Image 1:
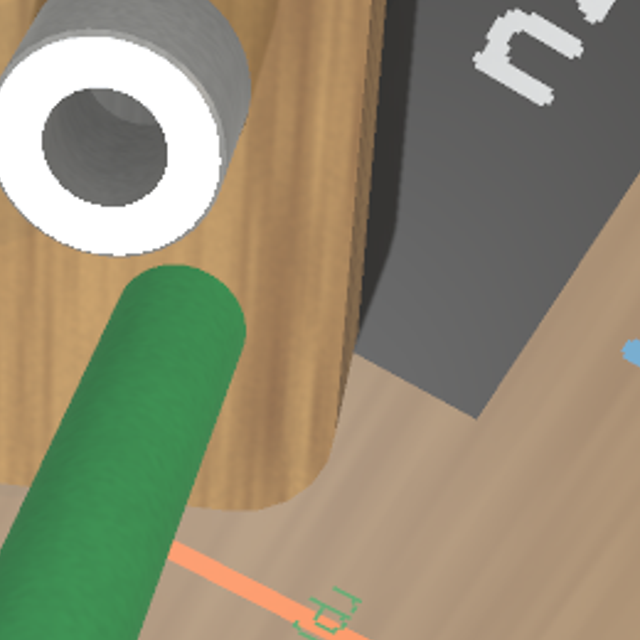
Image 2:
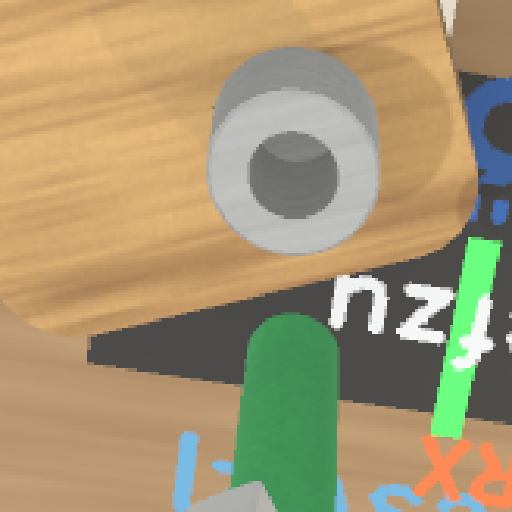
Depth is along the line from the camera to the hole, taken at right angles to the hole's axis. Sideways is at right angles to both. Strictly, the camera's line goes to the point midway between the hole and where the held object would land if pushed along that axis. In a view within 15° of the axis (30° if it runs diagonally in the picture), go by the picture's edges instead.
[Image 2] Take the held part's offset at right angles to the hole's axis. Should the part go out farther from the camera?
No
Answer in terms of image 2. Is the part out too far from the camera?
Yes
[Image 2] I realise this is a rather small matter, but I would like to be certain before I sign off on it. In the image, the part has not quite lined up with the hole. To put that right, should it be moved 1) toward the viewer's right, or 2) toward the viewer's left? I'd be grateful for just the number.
2
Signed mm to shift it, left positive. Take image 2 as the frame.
0.8 mm
